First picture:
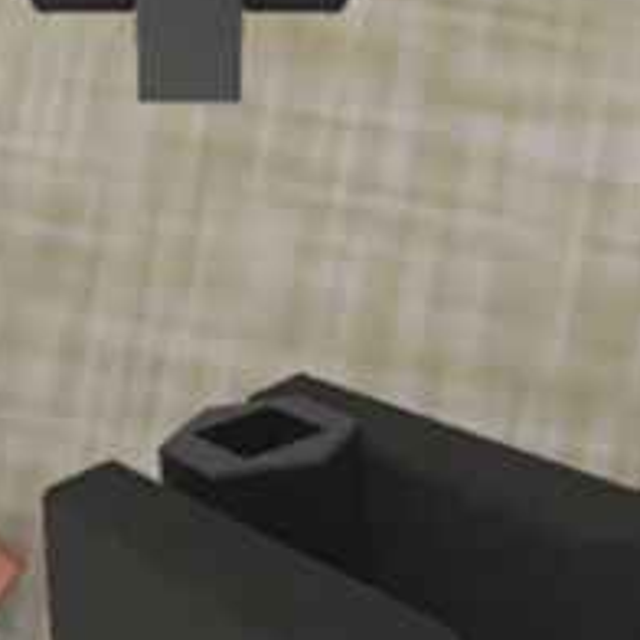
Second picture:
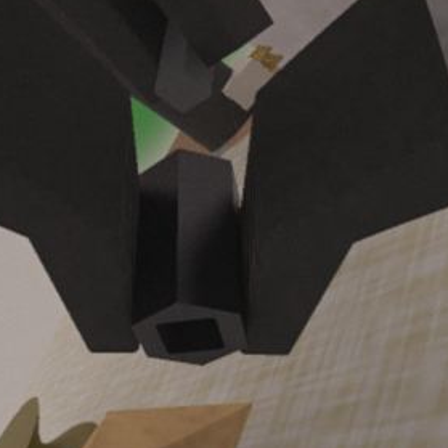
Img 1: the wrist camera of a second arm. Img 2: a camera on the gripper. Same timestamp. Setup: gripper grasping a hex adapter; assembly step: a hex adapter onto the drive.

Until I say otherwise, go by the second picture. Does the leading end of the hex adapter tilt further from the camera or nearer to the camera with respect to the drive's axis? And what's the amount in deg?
Further, 5 deg
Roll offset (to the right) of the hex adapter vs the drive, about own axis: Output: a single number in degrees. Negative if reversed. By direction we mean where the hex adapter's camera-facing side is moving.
32
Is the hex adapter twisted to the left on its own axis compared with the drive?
No
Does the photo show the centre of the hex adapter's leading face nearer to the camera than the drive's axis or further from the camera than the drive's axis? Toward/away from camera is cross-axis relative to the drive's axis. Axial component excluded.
Nearer
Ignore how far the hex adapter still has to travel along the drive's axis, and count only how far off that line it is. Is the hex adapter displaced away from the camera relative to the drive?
No
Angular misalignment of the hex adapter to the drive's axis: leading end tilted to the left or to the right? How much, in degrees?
Left, 4 deg
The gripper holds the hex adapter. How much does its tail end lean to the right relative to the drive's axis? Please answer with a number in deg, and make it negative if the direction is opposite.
4
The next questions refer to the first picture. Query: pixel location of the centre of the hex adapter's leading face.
(259, 431)
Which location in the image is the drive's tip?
(189, 95)
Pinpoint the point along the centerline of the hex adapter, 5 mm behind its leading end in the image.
(265, 499)
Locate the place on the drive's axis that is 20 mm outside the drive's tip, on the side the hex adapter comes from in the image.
(189, 397)
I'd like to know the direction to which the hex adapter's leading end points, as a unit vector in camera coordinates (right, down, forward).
[-0.11, -0.94, -0.31]
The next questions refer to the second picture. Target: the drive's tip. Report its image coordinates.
(182, 93)
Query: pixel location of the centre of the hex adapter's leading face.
(190, 183)
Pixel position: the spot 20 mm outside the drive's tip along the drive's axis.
(169, 186)
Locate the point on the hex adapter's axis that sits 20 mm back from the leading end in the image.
(190, 305)
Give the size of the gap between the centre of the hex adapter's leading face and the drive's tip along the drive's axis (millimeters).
22.2 mm
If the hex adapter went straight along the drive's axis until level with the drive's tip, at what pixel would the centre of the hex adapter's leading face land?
(202, 77)
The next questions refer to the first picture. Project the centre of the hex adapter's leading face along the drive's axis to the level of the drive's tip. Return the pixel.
(264, 96)
